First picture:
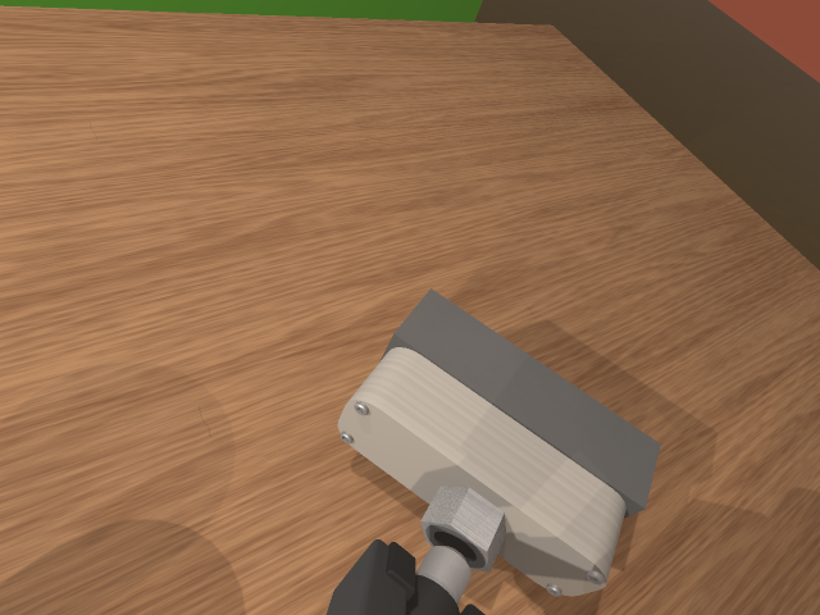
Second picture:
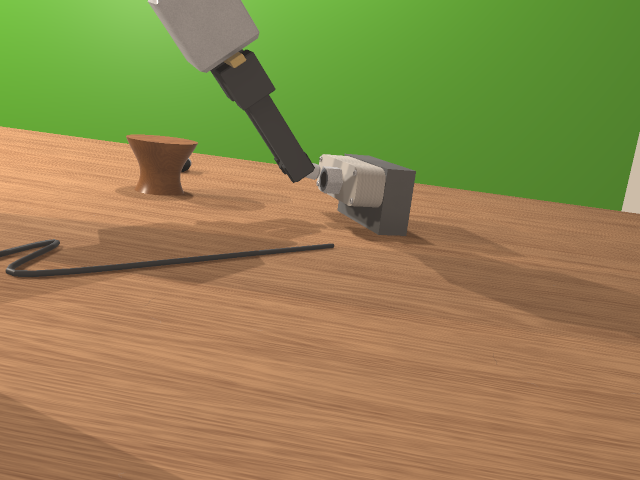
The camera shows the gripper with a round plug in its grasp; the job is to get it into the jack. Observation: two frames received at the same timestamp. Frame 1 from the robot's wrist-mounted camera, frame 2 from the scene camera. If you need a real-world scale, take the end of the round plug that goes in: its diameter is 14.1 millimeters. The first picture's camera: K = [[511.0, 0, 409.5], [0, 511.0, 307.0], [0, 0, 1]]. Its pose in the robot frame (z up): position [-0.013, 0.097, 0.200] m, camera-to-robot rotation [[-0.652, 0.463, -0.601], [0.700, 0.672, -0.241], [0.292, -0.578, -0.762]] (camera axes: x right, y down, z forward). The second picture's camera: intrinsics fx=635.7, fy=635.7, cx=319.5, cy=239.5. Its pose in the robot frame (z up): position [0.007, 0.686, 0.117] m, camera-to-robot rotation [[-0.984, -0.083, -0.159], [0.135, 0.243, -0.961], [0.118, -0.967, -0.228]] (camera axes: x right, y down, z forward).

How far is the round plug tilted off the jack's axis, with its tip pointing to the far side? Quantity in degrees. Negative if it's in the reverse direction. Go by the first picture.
12

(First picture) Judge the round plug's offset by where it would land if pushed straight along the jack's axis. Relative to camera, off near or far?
Near

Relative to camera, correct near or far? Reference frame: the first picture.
Far

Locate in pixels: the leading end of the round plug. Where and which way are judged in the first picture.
(452, 558)

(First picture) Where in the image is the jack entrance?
(454, 546)

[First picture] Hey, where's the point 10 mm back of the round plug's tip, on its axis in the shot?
(437, 586)

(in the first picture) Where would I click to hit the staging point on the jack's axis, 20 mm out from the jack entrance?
(424, 608)

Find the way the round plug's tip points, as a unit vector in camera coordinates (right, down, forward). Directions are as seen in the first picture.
[0.49, -0.43, 0.76]

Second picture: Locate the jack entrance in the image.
(323, 179)

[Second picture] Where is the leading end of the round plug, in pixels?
(318, 172)

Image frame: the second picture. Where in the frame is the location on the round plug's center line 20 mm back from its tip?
(297, 166)

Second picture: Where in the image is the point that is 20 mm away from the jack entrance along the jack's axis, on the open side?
(302, 178)

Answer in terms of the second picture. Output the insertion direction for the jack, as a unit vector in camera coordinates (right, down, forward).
[0.94, 0.03, 0.35]

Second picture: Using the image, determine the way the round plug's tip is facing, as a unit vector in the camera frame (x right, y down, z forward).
[0.92, 0.23, 0.32]

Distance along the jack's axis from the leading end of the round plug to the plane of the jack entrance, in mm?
6 mm

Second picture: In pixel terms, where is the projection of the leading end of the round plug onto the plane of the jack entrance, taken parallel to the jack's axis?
(324, 173)

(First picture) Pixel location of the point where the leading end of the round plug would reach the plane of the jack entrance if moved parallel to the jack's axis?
(460, 541)
